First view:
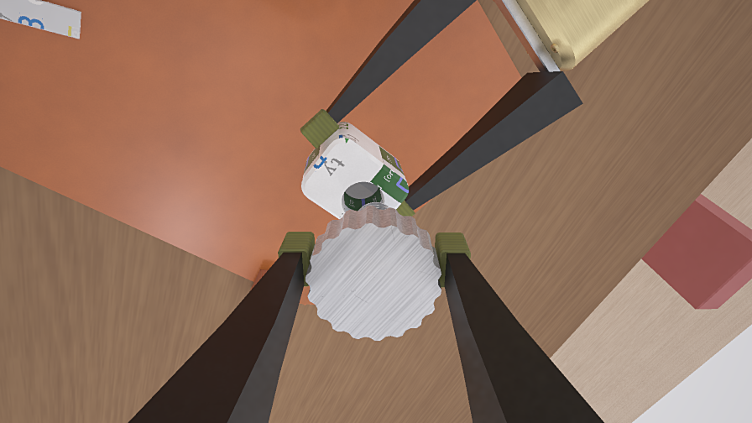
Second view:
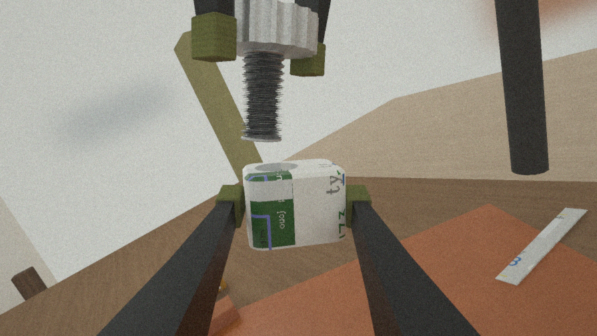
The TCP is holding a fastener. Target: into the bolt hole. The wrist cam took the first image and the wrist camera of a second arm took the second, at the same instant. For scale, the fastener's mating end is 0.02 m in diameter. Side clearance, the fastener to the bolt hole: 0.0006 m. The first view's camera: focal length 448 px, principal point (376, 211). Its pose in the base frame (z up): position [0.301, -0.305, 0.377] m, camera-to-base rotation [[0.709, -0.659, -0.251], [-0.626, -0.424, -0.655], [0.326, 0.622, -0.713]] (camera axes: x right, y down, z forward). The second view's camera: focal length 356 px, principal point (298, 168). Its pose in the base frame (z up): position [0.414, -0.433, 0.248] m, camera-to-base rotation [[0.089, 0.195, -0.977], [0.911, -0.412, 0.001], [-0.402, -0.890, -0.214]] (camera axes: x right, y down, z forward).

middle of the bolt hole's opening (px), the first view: (363, 201)
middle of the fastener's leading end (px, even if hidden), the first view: (375, 220)
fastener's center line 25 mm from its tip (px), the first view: (374, 245)
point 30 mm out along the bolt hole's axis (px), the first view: (366, 230)
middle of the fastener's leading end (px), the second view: (261, 140)
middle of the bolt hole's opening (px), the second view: (276, 166)
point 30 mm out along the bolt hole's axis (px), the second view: (273, 103)
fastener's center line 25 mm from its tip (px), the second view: (263, 86)
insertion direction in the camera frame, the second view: [0.04, 0.98, 0.20]
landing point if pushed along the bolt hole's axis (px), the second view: (263, 167)
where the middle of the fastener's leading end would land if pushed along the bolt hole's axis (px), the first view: (373, 208)

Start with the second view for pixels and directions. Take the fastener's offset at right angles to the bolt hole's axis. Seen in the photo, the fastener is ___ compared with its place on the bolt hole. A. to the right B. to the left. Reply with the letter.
B

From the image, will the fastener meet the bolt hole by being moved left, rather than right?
No

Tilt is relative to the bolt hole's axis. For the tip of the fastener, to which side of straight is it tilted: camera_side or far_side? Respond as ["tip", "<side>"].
["tip", "camera_side"]

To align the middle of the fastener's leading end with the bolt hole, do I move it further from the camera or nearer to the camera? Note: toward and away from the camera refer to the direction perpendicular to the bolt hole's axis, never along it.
further

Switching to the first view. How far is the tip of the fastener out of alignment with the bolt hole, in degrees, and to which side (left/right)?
5 degrees, right

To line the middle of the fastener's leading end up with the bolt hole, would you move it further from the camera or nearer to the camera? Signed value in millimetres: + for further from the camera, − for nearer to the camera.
-4.5
